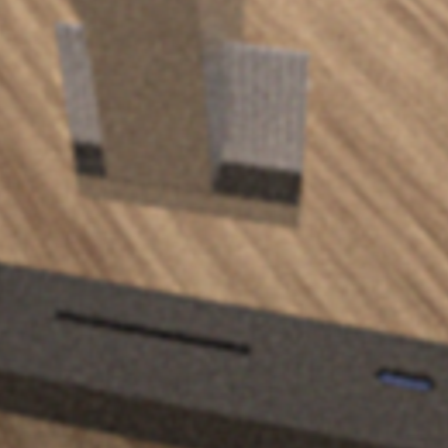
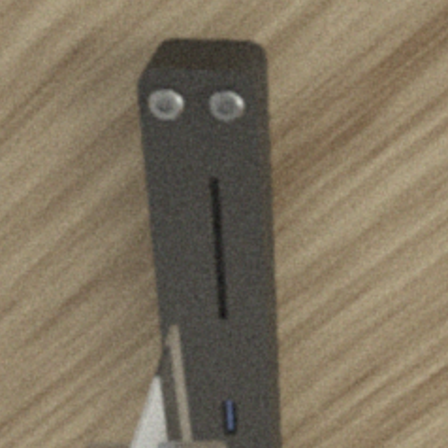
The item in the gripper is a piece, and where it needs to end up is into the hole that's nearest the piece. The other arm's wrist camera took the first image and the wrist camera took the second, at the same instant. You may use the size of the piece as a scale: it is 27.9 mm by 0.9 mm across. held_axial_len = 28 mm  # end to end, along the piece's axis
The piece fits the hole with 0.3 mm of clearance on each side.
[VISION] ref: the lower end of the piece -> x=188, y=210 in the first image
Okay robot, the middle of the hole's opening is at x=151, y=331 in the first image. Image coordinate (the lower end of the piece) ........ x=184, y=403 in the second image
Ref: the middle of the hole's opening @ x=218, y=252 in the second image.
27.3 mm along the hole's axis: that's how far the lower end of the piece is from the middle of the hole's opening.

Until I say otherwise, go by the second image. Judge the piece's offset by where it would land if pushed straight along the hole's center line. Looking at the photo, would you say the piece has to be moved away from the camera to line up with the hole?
No
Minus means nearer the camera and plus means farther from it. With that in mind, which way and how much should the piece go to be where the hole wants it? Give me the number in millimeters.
-6.2 mm
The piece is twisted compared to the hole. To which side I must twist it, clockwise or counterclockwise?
Clockwise
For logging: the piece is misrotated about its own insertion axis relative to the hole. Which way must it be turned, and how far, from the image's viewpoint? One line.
clockwise 2 degrees
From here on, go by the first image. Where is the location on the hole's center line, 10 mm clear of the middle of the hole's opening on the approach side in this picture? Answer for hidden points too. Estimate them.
x=147, y=288
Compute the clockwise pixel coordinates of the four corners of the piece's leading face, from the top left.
x=83, y=192, x=297, y=224, x=296, y=229, x=81, y=197
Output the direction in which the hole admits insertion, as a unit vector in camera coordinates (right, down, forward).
[-0.02, 0.58, 0.81]
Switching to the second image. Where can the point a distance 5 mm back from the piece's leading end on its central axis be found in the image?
x=176, y=429
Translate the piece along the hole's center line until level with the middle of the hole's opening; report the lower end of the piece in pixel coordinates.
x=219, y=283
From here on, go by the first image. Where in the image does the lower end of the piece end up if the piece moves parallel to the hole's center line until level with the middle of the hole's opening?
x=195, y=341
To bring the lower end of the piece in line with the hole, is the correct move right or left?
left
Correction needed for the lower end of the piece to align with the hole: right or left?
left
